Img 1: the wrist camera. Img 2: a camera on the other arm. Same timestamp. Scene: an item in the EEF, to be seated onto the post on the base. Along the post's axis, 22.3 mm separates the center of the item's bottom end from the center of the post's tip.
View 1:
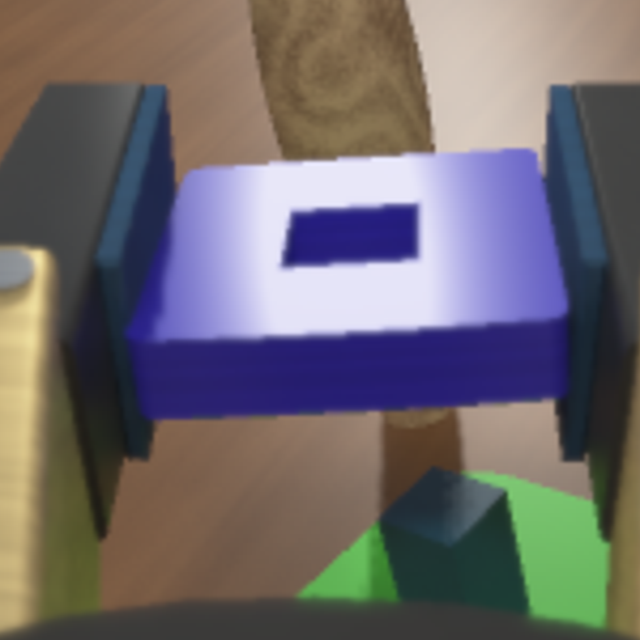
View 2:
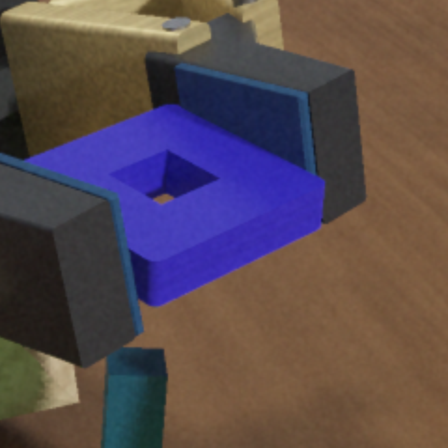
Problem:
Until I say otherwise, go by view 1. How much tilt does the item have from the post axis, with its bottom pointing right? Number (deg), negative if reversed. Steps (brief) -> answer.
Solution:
Bottom at (360, 310)
10 mm back along its center line: (349, 204)
If it were straight, that would be at (335, 209)
The difference has a component of 15.1 px right
At about 12.22 px/mm, that's 15.1 / 12.22 = 1.2 mm
Its back end leans asin(1.2 / 10) = 7° that way, so its bottom points left
Answer: -7
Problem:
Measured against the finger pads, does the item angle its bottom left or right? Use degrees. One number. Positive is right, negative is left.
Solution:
4
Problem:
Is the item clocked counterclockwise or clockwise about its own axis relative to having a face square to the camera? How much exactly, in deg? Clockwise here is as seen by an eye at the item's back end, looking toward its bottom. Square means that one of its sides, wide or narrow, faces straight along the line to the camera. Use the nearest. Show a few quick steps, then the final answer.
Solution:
Across its bottom, its midline runs from (170, 320) to (553, 298)
Square to the camera, that would run from (168, 327) to (551, 290)
So it's rolled about 5° clockwise
Answer: clockwise, 5°
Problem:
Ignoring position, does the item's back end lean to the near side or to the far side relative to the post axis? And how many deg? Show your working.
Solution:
If it were straight, the item would be seen about 59° from end-on
It's seen about 61° from end-on
Its back end leans 61 - 59 = 2° to the far side, so its bottom points to the near side
Answer: far side, 2°
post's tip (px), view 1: (441, 504)
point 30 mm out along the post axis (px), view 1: (377, 229)
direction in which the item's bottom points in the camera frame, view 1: [0.08, 0.94, 0.34]
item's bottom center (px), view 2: (163, 220)
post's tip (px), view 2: (136, 361)
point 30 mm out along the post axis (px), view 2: (149, 174)
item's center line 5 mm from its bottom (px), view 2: (164, 190)
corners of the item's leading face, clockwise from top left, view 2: (3, 214), (171, 144), (325, 227), (153, 311)
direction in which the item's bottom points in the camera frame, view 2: [0.00, 0.80, 0.60]
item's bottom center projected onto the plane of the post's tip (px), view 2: (153, 356)
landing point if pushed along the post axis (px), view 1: (409, 507)
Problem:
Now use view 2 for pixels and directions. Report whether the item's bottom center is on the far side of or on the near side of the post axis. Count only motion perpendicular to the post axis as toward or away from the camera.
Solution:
far side
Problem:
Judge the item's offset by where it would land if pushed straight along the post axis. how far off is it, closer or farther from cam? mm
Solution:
farther, 1.9 mm
